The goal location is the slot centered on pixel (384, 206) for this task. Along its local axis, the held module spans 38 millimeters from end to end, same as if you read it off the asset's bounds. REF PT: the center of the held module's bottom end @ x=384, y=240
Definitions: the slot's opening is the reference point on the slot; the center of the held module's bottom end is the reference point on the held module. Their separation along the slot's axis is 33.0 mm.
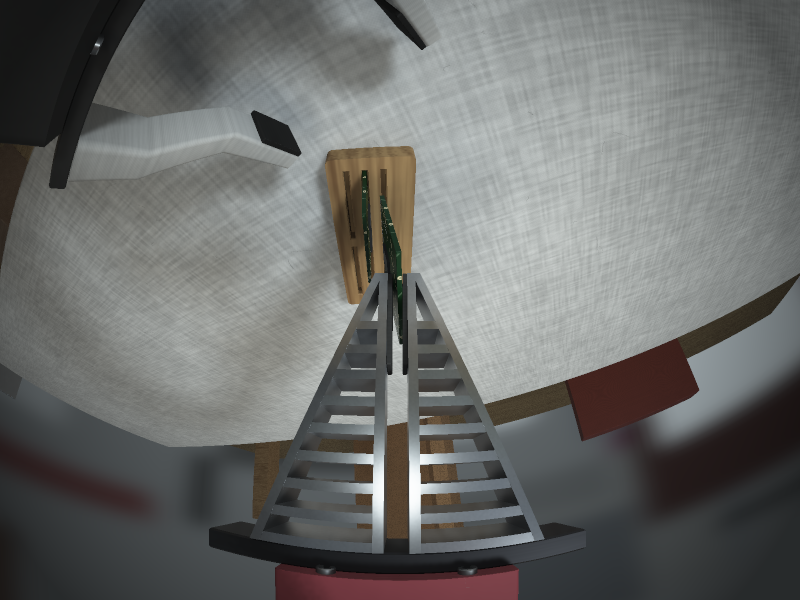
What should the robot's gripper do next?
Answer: Tilt the held module's rear end 6° to the left and 9° away from the viewer, pivoting on its leading end. Shift the held module 0.08 cm to the right and 0.68 cm away from the viewer. Then push it straight in.

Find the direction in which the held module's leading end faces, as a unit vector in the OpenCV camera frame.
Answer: [-0.17, -0.67, 0.72]

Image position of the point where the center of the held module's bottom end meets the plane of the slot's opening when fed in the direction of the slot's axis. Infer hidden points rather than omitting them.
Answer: x=381, y=195

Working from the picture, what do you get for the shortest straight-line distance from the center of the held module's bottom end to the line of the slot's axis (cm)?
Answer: 0.69 cm
